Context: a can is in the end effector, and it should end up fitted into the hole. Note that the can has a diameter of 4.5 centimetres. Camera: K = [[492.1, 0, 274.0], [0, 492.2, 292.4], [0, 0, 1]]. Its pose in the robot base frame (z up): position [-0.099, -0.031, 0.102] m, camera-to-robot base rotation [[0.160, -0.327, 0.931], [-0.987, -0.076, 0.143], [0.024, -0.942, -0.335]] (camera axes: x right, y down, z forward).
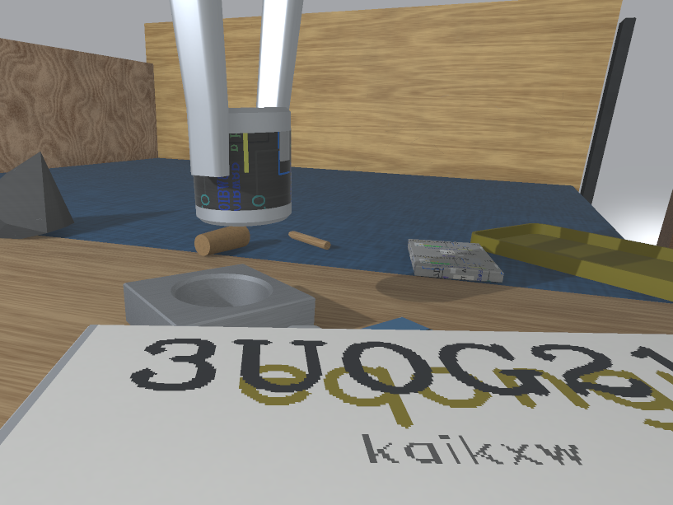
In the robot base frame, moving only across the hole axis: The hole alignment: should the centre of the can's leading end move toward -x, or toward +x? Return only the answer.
-x
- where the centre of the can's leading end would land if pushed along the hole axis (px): [244, 288]
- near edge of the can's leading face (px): [245, 226]
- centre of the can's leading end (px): [244, 216]
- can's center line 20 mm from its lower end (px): [242, 173]
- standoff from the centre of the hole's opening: 36.0 mm
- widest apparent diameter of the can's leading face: 86 px
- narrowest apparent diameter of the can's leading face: 17 px
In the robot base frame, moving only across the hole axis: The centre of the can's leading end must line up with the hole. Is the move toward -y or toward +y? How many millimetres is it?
+y, 10.3 mm
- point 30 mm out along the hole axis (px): [221, 229]
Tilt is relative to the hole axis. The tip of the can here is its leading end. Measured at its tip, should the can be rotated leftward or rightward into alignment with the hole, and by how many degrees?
Leftward, 2.5°
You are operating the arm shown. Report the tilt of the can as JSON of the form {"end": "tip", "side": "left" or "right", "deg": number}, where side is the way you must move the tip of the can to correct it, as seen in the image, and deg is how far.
{"end": "tip", "side": "left", "deg": 2.5}
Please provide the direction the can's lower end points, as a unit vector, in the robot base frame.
[0.02, -0.04, -1.00]
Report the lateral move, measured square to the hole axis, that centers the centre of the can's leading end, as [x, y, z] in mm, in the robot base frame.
[-3.0, 10.3, 0.0]
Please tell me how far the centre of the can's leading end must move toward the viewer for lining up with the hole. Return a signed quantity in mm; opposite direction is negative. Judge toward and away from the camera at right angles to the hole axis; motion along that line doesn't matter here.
0.5
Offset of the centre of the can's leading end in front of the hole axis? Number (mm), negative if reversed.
-0.5
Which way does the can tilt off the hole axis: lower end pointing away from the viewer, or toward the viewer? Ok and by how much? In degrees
away, 0.5°
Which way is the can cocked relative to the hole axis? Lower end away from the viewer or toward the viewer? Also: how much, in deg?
away, 0.5°
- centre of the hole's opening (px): [222, 288]
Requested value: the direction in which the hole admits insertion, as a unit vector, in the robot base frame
[0.00, 0.00, -1.00]
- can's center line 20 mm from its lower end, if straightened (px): [244, 173]
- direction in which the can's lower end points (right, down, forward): [0.02, 0.94, 0.35]
